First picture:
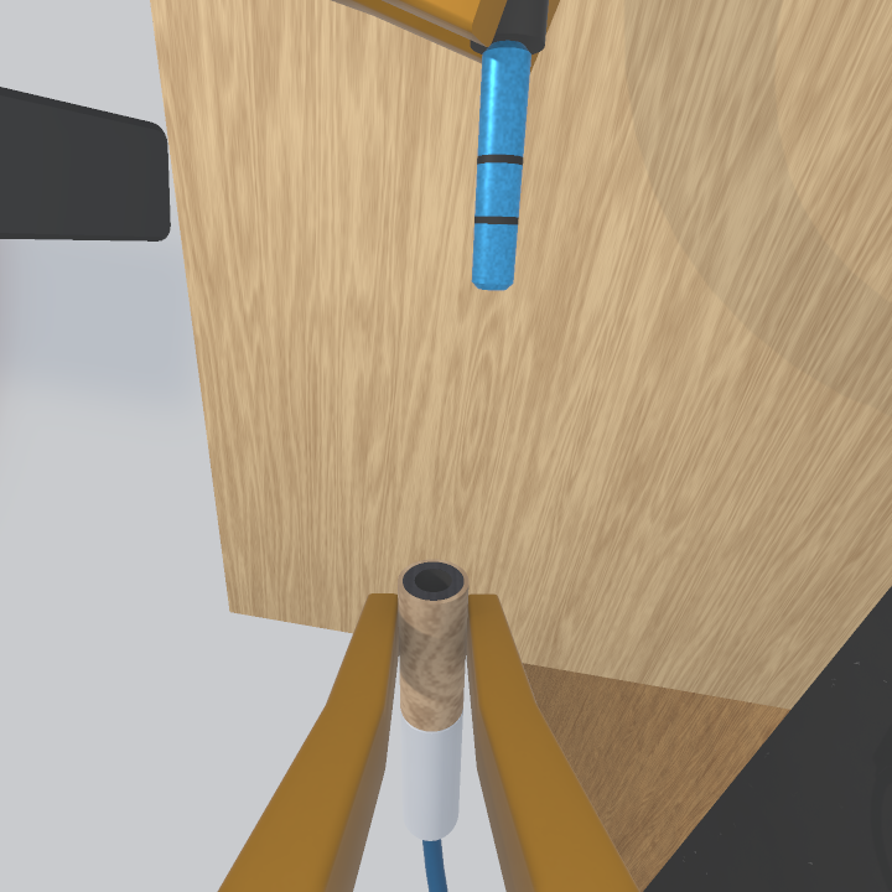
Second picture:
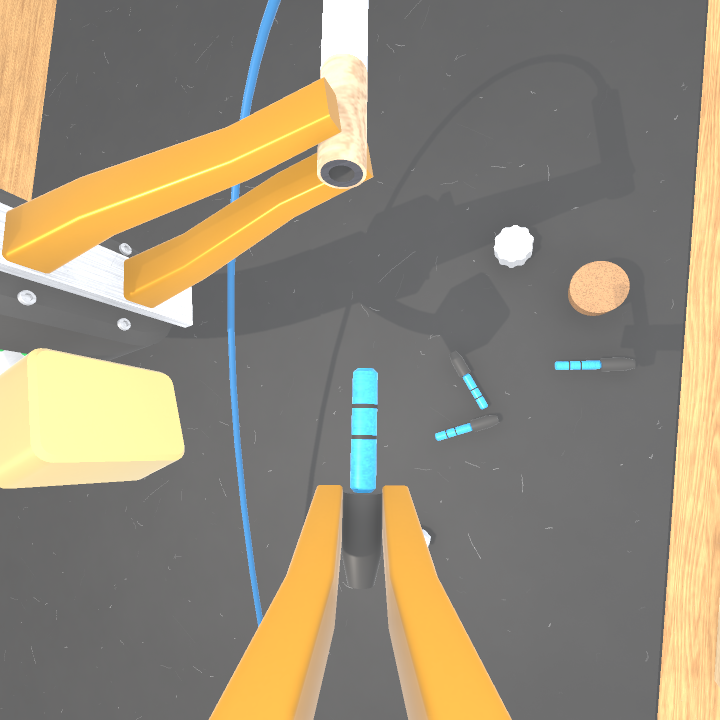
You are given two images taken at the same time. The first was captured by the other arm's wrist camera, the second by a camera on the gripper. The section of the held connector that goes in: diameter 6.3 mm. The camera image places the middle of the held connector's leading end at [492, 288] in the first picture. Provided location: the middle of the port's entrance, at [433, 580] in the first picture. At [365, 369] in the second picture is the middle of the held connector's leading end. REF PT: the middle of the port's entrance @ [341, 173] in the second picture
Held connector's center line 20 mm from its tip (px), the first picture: [501, 136]
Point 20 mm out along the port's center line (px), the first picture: [434, 483]
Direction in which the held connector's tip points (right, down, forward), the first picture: [-0.03, 0.92, 0.40]
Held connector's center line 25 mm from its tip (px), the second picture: [363, 470]
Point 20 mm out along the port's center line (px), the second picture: [340, 243]
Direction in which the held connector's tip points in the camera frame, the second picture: [0.02, -0.98, 0.18]
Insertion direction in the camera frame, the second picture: [0.01, -0.98, 0.20]
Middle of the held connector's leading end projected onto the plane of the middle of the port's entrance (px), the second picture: [367, 188]
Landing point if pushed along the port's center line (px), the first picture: [477, 568]

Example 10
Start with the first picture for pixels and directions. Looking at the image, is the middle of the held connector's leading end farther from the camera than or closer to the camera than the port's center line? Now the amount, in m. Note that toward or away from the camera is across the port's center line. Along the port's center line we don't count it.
0.0040 m farther

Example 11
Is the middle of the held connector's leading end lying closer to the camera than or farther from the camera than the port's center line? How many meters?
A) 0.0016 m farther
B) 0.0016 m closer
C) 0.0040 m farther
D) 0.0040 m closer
C

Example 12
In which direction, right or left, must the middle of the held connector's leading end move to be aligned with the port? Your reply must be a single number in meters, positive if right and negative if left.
-0.0082

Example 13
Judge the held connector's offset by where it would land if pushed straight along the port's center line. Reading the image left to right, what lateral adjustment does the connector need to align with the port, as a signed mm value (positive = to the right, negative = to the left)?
-8.2 mm

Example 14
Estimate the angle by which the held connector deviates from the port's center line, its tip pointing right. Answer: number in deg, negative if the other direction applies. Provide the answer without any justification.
-1

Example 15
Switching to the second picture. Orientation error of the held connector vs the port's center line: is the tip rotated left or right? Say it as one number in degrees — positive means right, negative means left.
1

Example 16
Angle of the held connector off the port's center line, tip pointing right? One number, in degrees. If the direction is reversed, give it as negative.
1
